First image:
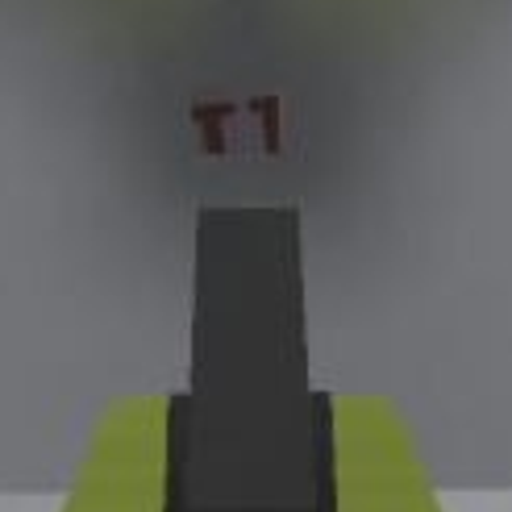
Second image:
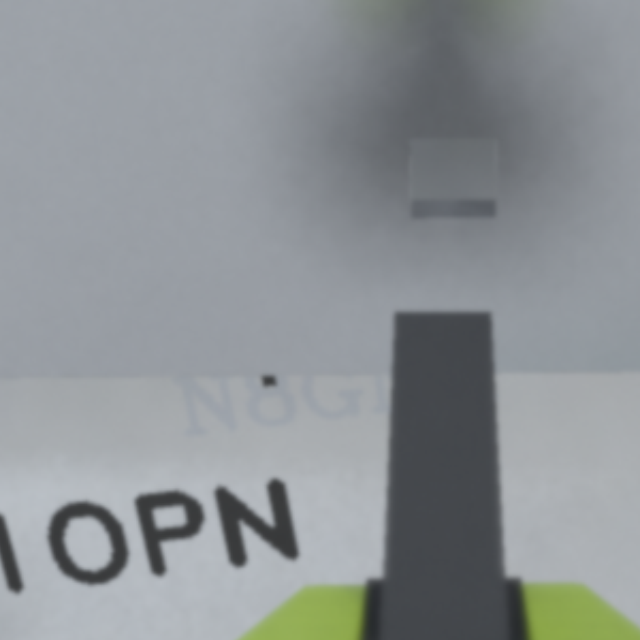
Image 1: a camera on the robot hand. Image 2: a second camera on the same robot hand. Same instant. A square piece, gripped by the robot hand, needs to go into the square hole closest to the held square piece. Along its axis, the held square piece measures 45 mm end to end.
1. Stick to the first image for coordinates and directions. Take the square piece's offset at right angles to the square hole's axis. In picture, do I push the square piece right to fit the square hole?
No

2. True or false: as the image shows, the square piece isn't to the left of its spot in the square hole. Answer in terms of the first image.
True

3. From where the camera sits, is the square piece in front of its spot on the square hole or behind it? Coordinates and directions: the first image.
in front
